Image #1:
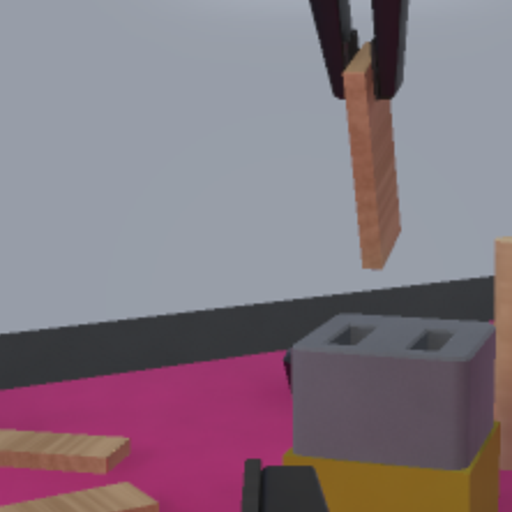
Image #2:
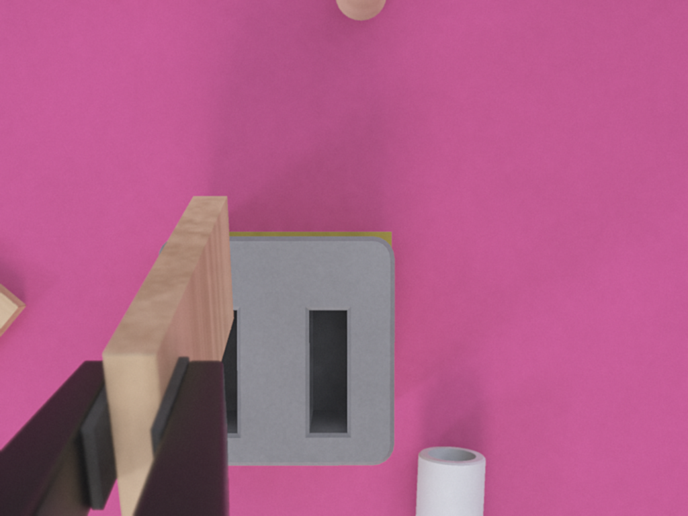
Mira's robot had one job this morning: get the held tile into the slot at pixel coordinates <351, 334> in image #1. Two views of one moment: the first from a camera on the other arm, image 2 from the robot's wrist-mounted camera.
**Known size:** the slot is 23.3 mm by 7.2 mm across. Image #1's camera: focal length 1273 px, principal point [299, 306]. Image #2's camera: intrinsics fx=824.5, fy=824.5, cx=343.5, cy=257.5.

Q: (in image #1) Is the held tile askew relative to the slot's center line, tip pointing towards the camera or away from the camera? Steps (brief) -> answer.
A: If it were straight, the held tile would be seen about 81° from end-on
It's seen about 62° from end-on
Its back end leans 81 - 62 = 19° towards the camera, so its tip points away from the camera
Answer: Away
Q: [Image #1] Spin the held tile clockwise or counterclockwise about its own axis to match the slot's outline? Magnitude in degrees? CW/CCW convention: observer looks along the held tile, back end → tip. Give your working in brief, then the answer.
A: Across its tip, its midline runs from [372, 249] to [392, 250]
Matched to the slot, that would run from [372, 249] to [392, 250]
So it's rolled about 0°
Answer: 0°
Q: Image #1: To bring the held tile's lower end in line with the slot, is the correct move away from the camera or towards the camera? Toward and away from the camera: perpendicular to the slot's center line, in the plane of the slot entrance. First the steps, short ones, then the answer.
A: Image #1: tip at [382, 250], slot at [351, 334]
Image #2: tip at [214, 258], slot at [217, 372]
Let g be the gap along the axis, d the offset away from image #1's camera, and s the offset to the right in image #1
s ≈ 7.8 mm
In image #1 it looks 22.4 mm out along the axis: 0.98 g + 0.22 d = 22.4
In image #2 it looks -13.2 mm across the axis (right is positive): -0.84 d + 0.54 s = -13.2
Solving: g = 18.2 mm, d = 20.7 mm
Answer: Towards
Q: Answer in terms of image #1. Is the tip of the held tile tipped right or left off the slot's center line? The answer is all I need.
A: Right
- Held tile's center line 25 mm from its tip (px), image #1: [374, 164]
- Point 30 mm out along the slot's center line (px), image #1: [352, 216]
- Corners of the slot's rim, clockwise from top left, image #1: [324, 343], [350, 324], [376, 325], [352, 344]
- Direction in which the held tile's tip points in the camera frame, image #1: [0.11, 0.86, 0.50]
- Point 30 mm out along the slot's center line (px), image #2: [188, 404]
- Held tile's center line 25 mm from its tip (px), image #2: [187, 324]
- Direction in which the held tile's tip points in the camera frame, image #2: [0.00, -0.36, 0.93]
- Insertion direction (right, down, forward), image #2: [0.00, -0.02, 1.00]
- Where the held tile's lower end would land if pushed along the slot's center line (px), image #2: [229, 256]
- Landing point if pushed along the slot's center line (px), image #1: [381, 317]
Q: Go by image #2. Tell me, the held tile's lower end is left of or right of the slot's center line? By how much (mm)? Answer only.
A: 2.3 mm right
